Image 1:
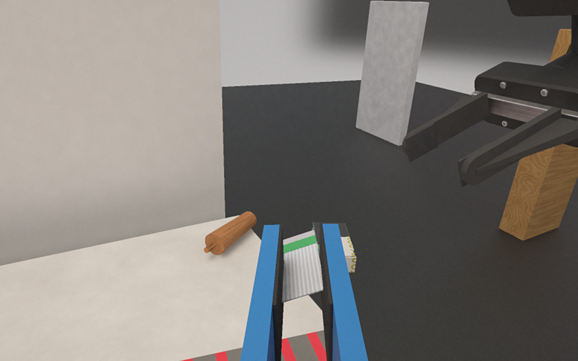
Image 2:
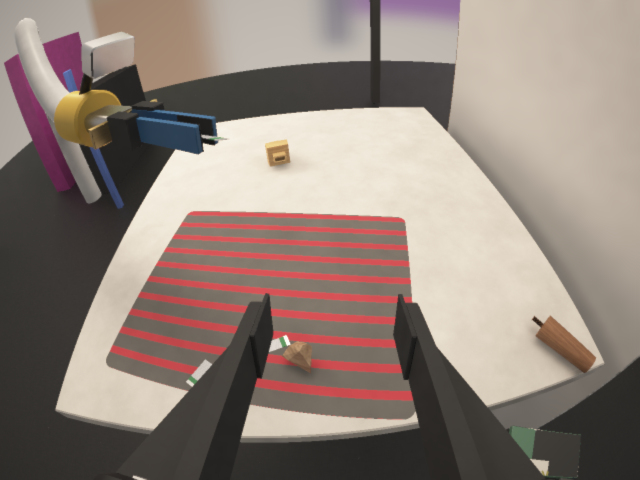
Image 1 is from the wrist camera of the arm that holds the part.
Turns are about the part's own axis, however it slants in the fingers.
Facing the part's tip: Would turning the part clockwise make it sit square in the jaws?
no
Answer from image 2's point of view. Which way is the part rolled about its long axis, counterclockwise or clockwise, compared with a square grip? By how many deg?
clockwise, 18 degrees
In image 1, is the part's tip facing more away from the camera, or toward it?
away
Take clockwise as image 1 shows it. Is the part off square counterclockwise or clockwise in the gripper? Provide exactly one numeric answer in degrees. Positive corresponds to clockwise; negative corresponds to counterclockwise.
-18
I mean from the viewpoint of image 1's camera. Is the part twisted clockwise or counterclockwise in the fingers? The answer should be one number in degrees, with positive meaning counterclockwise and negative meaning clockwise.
18
